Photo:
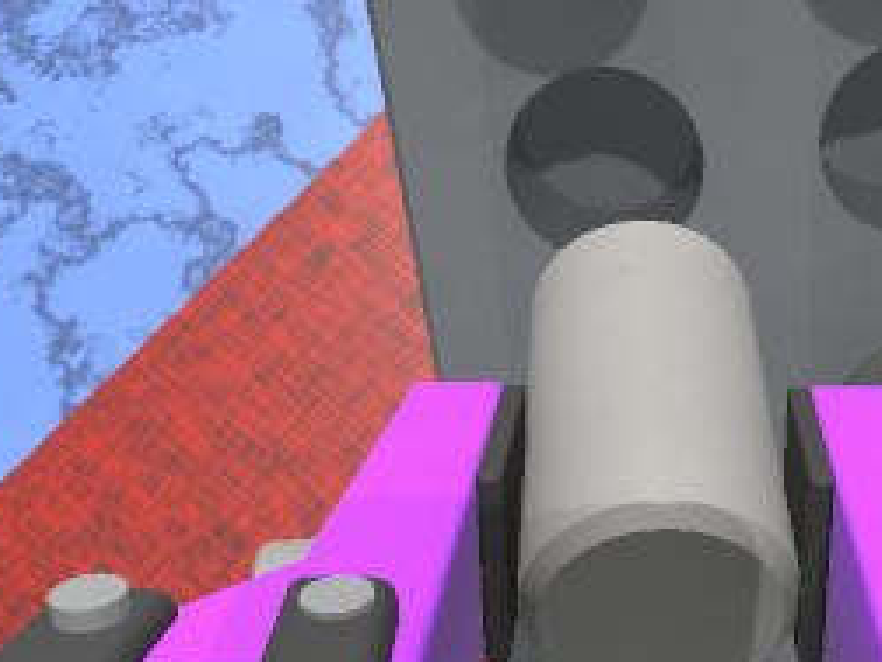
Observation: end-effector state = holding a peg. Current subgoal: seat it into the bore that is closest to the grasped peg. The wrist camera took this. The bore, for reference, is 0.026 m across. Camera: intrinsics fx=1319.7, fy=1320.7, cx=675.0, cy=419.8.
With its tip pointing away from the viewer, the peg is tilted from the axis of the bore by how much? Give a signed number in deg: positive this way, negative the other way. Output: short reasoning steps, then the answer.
If it were straight, the peg would be seen about 22° from end-on
It's seen about 34° from end-on
Its rear end leans 34 - 22 = 12° away from the viewer, so its tip points toward the viewer
Final answer: -12
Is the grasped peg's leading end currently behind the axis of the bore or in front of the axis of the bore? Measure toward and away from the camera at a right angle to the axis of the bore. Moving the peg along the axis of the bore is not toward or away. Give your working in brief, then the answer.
Tip at (640, 308), bore at (604, 167)
Gap along the axis ≈ 32.0 mm
Pushed straight in, it lands at (644, 217)
Its miss has a component of 46.0 px away from the viewer
Scale that way ≈ 7.37 px/mm
Offset = 46.0 / 7.37 = 6.2 mm
Final answer: Behind
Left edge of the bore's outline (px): (505, 158)
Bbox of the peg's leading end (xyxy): [546, 226, 733, 383]
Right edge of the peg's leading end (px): (733, 312)
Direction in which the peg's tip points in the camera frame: [-0.06, -0.62, 0.78]
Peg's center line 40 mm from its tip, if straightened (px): (634, 487)
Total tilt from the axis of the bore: 12 deg
